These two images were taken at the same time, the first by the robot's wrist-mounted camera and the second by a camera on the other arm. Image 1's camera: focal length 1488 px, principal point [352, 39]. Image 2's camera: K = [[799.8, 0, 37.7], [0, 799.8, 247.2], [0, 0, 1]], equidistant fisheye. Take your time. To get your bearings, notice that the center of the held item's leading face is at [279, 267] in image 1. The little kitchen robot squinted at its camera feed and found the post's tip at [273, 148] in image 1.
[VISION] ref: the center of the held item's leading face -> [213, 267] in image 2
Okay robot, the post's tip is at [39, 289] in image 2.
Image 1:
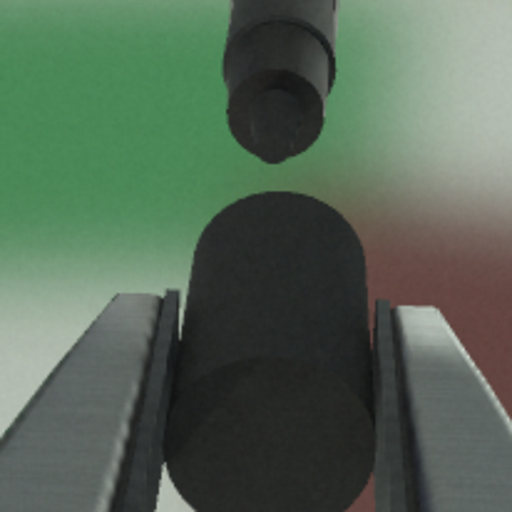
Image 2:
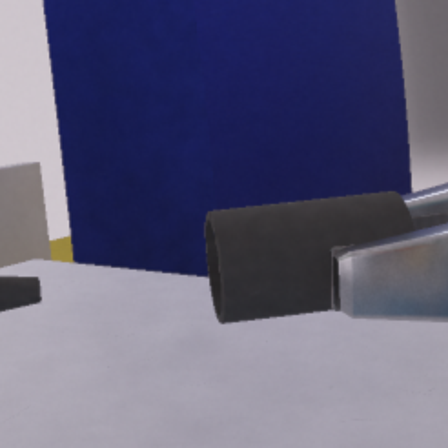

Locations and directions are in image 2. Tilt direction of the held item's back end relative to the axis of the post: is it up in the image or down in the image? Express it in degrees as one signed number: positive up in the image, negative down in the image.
0

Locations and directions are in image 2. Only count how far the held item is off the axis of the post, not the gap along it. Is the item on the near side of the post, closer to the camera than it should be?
Yes

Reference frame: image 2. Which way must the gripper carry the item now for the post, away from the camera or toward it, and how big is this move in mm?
Away from the camera, 2 mm.
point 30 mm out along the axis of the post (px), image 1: [264, 268]
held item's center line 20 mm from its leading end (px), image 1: [273, 375]
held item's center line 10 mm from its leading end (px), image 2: [274, 260]
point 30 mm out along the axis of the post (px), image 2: [225, 270]
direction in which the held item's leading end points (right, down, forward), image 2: [-0.99, 0.11, 0.10]
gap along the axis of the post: 28 mm
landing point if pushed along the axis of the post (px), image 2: [38, 286]
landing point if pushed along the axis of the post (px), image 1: [285, 156]
